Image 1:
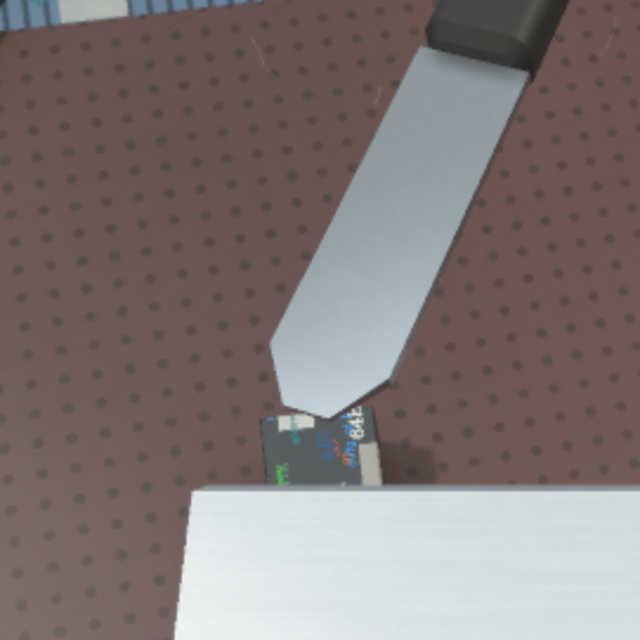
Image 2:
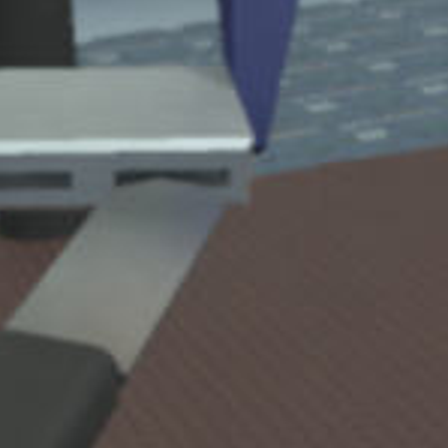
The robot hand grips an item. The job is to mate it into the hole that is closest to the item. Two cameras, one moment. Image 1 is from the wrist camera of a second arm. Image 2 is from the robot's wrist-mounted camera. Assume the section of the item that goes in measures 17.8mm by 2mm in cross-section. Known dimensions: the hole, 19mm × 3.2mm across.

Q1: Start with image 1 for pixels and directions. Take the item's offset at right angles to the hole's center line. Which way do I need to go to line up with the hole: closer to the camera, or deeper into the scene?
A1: Deeper into the scene.
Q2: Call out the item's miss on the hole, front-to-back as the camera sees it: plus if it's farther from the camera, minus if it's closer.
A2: -3 mm
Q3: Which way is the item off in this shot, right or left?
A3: It's off to the left.
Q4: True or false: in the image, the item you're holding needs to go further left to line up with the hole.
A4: False
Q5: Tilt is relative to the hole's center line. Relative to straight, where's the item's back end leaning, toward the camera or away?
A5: It's leaning toward the camera.
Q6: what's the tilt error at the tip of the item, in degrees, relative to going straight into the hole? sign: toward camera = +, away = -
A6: -5°
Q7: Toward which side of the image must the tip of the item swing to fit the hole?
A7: Right
